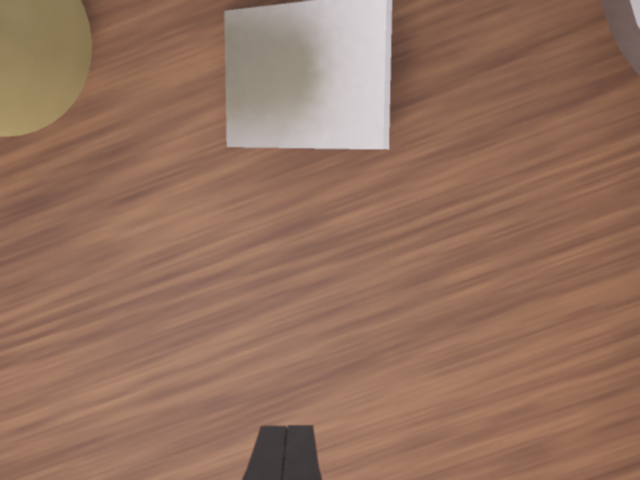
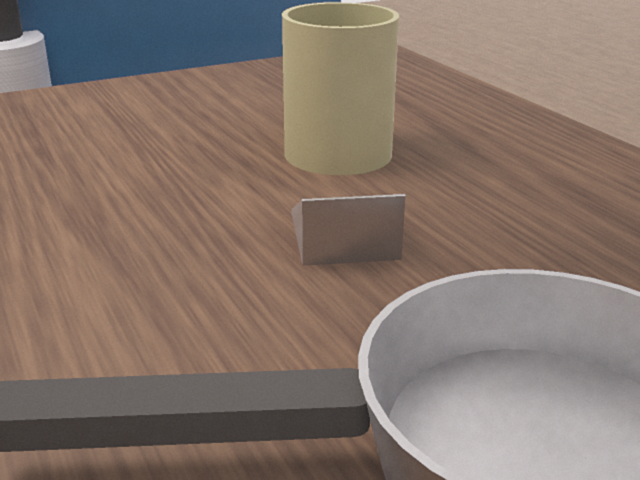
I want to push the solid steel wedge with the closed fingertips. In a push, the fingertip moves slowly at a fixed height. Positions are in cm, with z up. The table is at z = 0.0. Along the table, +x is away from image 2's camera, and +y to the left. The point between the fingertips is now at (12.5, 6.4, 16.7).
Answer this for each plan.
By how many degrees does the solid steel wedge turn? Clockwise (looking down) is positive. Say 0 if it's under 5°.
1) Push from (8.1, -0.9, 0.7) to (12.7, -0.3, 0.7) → 20
